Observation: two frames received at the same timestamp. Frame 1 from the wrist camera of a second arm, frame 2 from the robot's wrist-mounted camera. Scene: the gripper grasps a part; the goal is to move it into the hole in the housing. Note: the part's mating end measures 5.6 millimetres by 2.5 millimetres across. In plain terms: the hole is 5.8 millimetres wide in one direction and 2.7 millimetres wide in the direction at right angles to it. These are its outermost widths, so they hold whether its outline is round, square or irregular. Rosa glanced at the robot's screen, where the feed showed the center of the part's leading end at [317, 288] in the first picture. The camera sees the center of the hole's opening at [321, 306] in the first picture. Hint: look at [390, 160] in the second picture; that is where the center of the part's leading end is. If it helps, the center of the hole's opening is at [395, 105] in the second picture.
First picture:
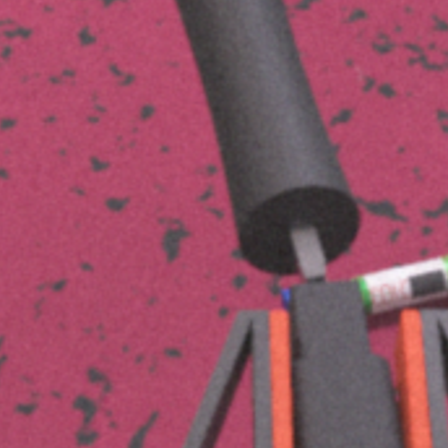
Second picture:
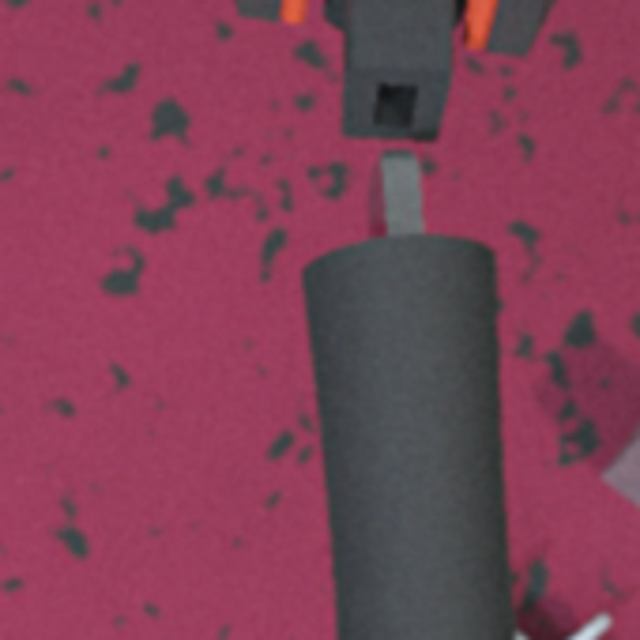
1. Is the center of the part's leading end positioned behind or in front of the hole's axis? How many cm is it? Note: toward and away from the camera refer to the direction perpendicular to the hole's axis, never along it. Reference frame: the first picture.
behind, 0.2 cm

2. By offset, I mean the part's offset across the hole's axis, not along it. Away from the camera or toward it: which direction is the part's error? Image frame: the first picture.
Away from the camera.

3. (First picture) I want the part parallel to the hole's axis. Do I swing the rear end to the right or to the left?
right

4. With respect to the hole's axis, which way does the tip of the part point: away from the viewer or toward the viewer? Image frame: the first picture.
toward

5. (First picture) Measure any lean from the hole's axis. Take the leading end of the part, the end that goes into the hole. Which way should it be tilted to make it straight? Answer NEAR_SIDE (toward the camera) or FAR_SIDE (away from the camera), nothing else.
FAR_SIDE

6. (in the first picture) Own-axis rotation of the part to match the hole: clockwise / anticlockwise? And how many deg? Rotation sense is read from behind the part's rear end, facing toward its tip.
anticlockwise, 6°
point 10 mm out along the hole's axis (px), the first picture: [308, 222]
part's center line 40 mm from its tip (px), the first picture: [237, 25]
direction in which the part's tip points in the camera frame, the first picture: [0.19, 0.74, -0.64]
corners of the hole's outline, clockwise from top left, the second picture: [378, 83], [419, 85], [411, 127], [371, 125]
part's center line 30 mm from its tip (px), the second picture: [423, 597]
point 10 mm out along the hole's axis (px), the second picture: [391, 244]
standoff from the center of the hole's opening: 0.3 cm
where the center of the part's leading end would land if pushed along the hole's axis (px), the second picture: [391, 118]
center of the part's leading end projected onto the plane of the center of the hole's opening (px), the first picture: [321, 315]

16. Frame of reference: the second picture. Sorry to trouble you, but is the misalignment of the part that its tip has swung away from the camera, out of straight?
No

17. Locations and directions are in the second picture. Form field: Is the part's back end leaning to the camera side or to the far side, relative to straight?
The back end leans 7° to the far side.
